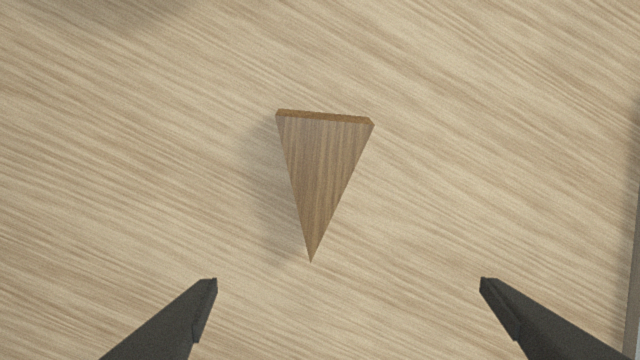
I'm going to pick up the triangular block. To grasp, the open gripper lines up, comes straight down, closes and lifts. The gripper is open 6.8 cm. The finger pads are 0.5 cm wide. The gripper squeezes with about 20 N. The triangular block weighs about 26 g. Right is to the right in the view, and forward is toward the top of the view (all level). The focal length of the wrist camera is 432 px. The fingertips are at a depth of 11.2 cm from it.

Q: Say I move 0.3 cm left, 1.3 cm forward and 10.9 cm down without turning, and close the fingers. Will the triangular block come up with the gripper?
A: Yes

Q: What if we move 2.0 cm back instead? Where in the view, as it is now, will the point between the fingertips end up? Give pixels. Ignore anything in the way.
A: (347, 348)

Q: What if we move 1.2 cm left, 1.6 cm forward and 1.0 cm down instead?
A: (303, 212)

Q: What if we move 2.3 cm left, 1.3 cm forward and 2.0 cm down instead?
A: (266, 210)

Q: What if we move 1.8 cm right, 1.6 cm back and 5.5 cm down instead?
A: (382, 247)

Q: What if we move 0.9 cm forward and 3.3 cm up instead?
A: (366, 334)

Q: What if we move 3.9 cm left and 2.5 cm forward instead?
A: (191, 193)
